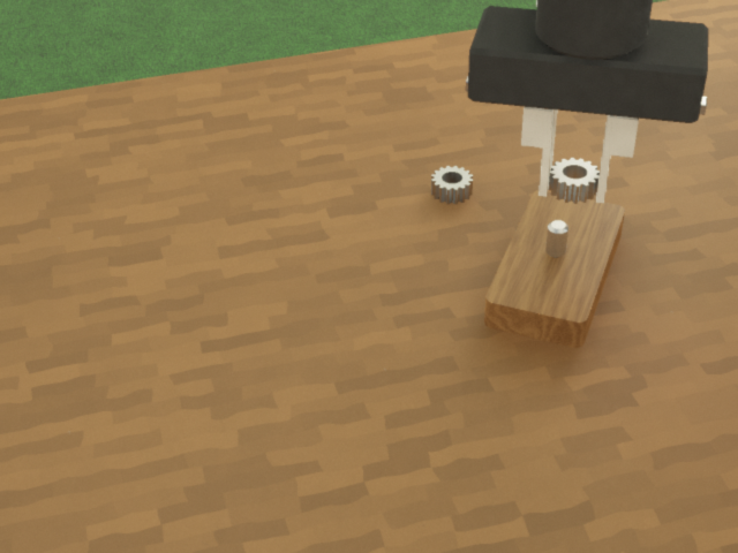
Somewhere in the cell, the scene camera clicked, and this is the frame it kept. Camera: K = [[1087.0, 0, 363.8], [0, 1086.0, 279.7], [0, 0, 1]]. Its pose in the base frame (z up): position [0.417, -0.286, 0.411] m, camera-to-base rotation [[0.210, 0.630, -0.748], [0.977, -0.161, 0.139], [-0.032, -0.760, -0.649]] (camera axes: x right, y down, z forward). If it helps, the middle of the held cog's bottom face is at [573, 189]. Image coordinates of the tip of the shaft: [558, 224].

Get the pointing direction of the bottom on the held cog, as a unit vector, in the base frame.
[0.00, 0.00, -1.00]
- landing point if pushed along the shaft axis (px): [569, 224]
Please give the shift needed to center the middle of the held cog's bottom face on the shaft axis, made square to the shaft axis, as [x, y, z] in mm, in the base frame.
[-1.6, -5.5, 0.0]
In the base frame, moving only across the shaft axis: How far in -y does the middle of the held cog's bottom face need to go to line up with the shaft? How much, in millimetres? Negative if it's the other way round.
5.5
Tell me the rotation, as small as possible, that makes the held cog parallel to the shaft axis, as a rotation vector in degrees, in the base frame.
[0, 0, 0]
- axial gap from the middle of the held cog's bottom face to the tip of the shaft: 24.2 mm
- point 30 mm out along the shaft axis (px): [563, 180]
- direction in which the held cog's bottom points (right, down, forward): [0.03, 0.76, 0.65]
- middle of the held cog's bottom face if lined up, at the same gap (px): [562, 189]
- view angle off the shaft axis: 53°
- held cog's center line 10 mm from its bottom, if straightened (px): [574, 174]
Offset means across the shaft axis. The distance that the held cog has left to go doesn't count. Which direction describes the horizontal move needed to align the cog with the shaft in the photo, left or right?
Left
